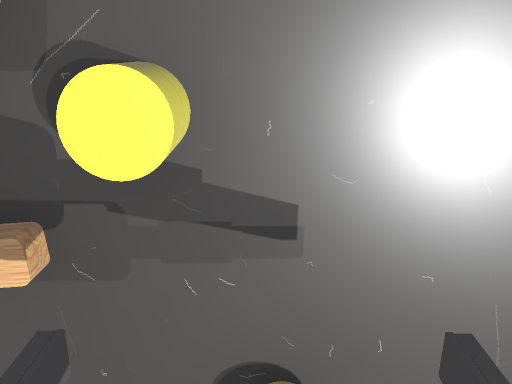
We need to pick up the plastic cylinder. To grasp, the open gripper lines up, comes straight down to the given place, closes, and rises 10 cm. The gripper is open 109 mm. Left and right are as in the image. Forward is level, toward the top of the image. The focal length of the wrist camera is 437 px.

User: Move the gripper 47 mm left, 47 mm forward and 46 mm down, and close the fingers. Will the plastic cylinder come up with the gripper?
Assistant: Yes.

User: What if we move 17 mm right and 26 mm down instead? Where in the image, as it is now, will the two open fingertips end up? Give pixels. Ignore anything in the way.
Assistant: (148, 302) and (461, 305)

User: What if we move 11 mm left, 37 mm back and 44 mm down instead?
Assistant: (97, 356) and (359, 358)

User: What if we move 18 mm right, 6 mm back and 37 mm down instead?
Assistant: (160, 298) and (448, 300)

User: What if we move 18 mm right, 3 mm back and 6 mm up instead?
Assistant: (123, 373) and (511, 376)
